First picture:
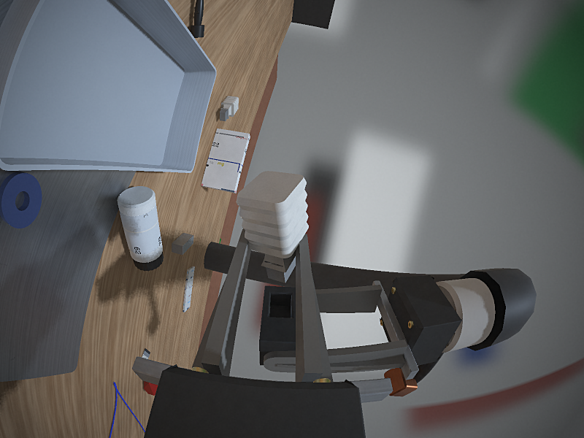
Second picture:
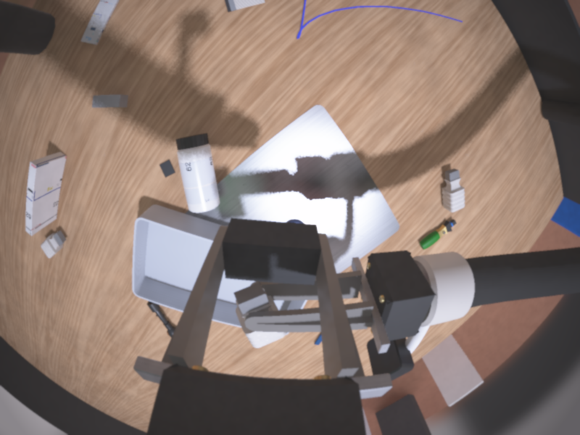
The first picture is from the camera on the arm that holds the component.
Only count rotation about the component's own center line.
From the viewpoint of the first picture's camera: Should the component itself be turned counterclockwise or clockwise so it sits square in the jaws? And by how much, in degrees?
counterclockwise, 23°
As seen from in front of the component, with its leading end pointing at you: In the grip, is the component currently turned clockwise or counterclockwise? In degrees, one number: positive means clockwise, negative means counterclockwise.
-23
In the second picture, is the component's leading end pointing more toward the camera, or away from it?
toward
